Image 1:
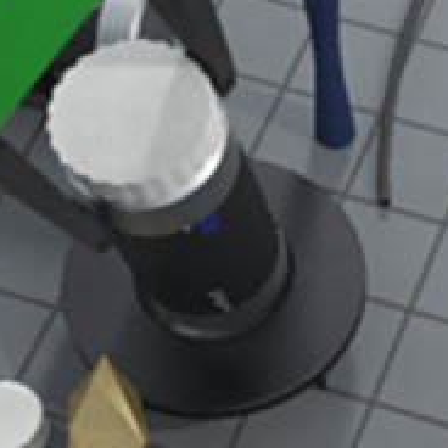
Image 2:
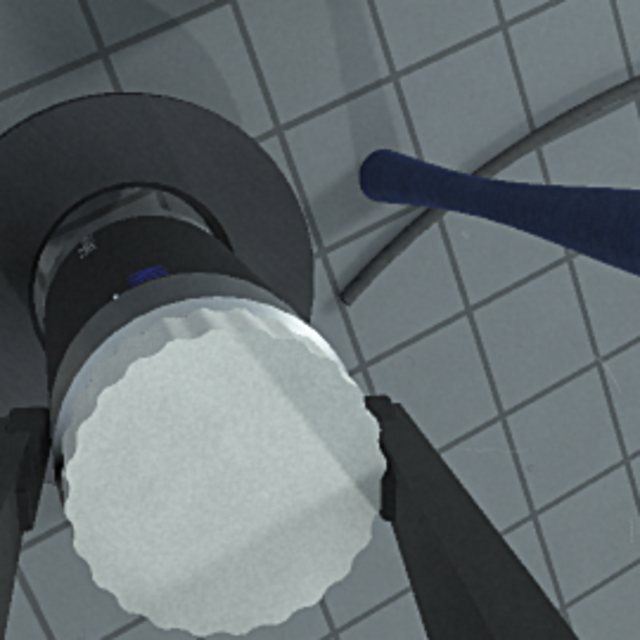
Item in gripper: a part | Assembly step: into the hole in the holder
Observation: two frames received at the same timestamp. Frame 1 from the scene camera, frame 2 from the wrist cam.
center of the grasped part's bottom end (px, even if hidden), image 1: (216, 265)
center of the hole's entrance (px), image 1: (213, 270)
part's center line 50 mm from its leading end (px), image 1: (181, 203)
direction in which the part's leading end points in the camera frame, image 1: [0.04, 0.34, 0.94]
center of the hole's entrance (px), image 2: (136, 289)
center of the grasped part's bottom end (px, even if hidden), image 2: (142, 304)
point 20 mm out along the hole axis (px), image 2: (157, 307)
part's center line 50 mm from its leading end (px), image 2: (169, 363)
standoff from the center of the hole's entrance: 0.62 cm
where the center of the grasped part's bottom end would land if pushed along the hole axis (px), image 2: (135, 298)
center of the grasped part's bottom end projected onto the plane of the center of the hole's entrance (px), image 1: (218, 274)
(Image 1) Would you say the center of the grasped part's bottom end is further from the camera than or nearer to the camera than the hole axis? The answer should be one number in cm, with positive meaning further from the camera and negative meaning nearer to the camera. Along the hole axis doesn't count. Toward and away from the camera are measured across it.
-0.22
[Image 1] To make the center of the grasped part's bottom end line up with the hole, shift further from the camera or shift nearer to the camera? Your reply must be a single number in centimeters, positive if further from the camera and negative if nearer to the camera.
0.22
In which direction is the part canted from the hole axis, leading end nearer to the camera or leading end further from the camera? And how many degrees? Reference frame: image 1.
further, 5 deg
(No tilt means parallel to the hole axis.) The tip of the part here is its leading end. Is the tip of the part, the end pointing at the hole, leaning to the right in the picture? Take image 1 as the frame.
Yes
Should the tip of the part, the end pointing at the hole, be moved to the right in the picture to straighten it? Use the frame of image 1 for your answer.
No
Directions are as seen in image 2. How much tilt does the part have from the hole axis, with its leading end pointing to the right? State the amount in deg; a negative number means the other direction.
9
